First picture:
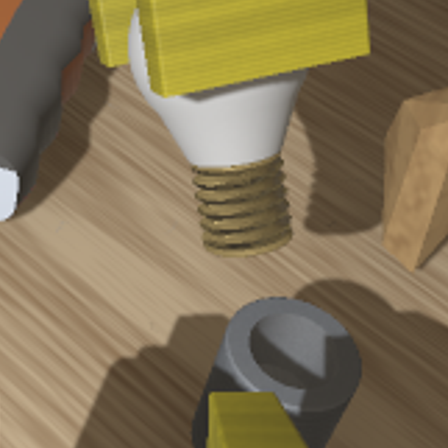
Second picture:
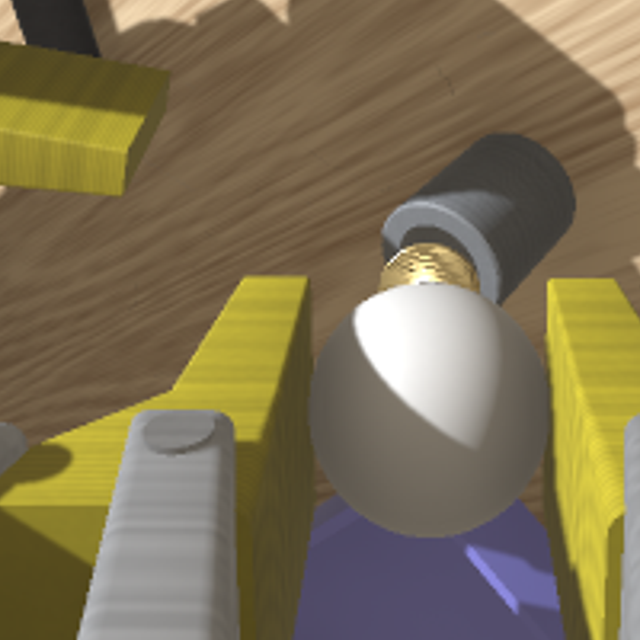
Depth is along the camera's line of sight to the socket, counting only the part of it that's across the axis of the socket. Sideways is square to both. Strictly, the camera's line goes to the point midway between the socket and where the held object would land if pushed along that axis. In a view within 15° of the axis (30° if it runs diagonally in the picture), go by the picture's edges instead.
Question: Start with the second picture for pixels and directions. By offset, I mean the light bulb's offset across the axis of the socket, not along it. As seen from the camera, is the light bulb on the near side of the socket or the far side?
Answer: near

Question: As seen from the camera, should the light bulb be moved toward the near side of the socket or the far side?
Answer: far

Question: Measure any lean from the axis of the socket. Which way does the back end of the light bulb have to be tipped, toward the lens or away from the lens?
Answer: Away from the lens

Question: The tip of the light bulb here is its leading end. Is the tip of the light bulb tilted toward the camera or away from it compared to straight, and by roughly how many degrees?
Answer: Away from the camera, 30°
